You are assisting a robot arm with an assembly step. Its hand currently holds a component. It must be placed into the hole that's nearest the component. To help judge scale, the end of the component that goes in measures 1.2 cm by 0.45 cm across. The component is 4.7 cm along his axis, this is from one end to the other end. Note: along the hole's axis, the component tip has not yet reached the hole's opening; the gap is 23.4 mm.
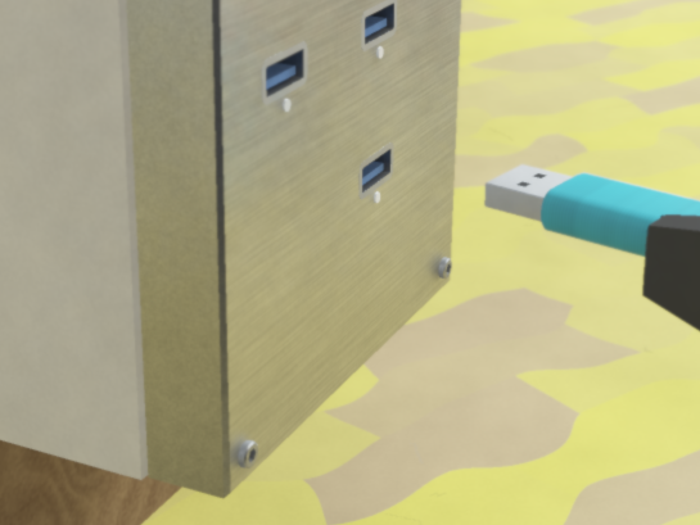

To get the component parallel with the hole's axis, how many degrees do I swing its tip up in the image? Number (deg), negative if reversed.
-4
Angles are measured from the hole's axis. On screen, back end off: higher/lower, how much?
Lower, 4°
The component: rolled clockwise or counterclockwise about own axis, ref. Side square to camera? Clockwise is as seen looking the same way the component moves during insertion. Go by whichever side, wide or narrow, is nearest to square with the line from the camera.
counterclockwise
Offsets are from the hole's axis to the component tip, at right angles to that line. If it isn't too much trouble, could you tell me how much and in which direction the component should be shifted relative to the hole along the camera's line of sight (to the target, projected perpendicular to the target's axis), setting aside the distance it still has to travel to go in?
1 mm toward the camera
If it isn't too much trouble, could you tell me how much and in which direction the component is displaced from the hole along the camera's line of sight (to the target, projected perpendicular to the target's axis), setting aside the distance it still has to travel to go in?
1 mm away from the camera
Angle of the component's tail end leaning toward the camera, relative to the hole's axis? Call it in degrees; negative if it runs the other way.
12
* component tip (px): (502, 185)
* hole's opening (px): (376, 170)
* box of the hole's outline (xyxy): [361, 148, 390, 193]
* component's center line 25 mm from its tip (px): (632, 218)
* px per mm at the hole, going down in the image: 5.6
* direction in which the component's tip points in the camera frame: [-0.79, -0.23, 0.56]
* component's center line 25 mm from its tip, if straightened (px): (644, 209)
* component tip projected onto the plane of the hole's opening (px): (380, 163)
